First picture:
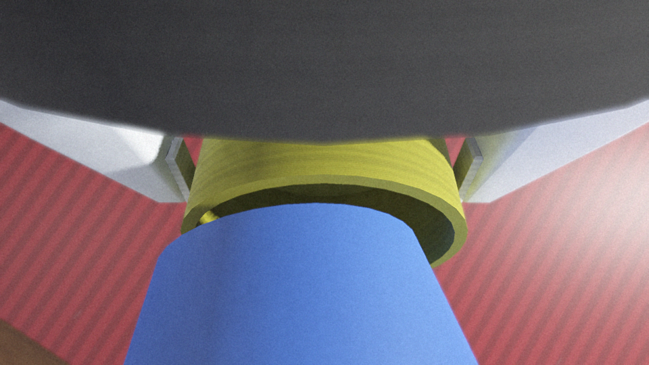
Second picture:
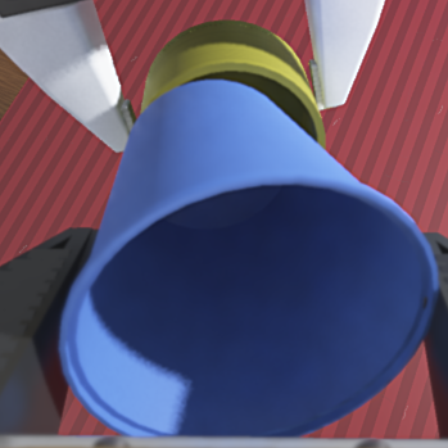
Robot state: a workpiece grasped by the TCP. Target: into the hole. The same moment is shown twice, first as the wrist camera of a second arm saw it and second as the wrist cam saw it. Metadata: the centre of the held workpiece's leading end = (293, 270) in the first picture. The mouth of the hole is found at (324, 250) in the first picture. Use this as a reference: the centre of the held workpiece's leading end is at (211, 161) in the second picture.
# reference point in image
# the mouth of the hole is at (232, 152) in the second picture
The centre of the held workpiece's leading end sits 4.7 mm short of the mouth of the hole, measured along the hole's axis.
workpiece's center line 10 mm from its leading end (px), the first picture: (297, 324)
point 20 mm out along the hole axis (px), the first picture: (324, 360)
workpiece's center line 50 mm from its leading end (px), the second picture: (243, 274)
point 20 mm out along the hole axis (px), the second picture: (236, 192)
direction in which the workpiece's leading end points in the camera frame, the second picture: [-0.22, -0.57, 0.79]
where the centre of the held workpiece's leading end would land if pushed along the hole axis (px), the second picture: (211, 152)
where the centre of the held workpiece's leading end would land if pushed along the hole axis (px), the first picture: (294, 247)
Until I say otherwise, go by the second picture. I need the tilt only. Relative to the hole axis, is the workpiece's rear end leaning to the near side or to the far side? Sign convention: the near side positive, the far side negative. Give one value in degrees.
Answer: 4
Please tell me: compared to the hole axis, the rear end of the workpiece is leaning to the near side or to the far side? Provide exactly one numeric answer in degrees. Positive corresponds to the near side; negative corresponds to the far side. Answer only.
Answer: 4
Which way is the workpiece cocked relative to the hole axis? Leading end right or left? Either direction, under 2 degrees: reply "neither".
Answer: left
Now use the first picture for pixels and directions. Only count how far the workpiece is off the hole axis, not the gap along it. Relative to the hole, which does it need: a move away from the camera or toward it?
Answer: away
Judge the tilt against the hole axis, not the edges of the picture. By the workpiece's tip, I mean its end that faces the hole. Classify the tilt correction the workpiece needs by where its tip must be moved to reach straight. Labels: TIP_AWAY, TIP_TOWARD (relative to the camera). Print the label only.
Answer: TIP_TOWARD
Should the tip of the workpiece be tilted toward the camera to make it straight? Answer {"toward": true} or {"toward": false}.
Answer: {"toward": true}
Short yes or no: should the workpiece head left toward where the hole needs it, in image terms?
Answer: No
